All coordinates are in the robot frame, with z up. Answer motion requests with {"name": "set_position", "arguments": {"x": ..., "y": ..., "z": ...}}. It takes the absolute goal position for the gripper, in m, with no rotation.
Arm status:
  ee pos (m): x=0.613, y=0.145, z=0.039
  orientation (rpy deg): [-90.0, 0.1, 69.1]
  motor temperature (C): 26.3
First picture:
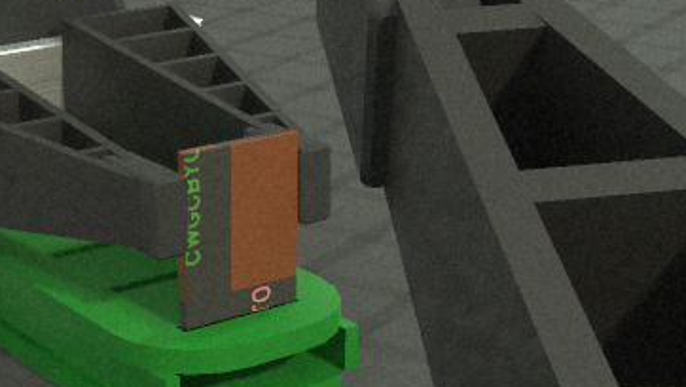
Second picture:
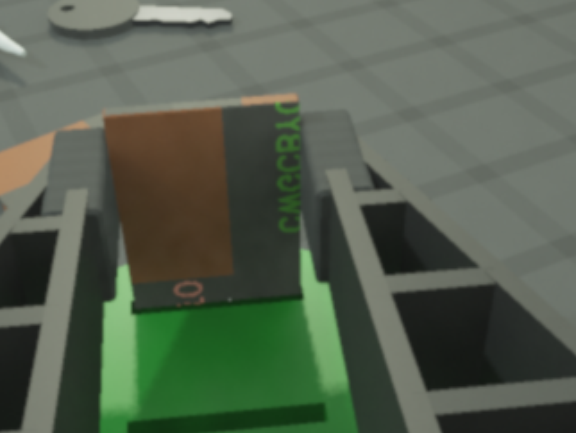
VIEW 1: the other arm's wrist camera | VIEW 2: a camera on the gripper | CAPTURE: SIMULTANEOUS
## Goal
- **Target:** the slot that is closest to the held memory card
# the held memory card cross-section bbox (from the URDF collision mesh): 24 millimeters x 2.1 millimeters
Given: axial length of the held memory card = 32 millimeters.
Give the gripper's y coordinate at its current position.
0.145
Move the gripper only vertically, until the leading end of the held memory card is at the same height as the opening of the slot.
{"name": "set_position", "arguments": {"x": 0.613, "y": 0.145, "z": 0.039}}
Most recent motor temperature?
26.3 C
